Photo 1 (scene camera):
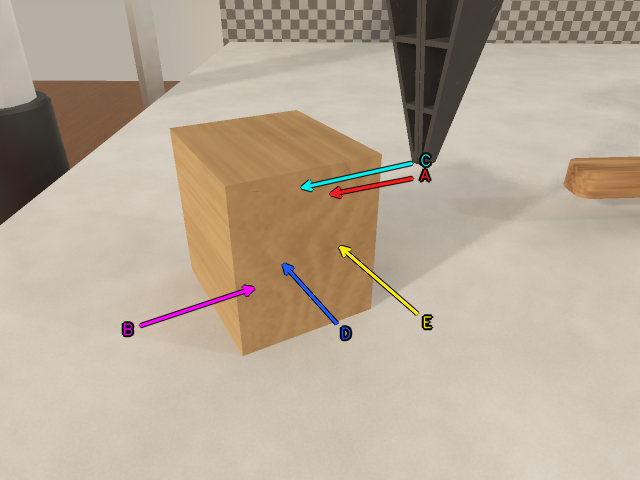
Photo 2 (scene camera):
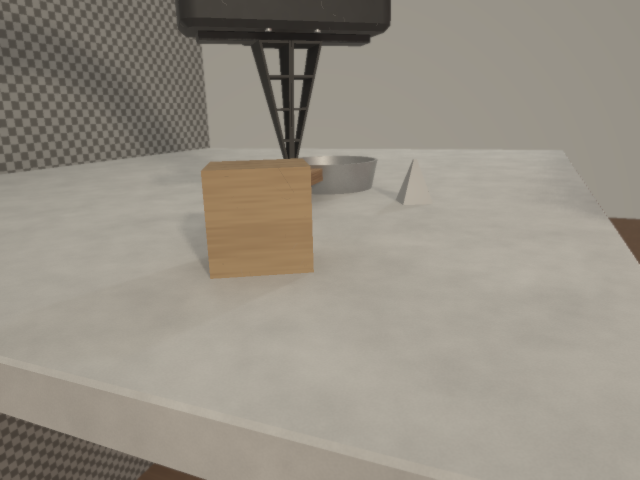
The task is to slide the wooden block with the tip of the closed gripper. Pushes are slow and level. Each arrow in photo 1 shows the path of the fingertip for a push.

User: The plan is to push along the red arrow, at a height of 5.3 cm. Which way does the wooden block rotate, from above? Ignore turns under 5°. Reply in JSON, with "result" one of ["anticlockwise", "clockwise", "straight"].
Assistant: {"result": "clockwise"}

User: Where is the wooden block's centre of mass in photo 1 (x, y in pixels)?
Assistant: [272, 220]
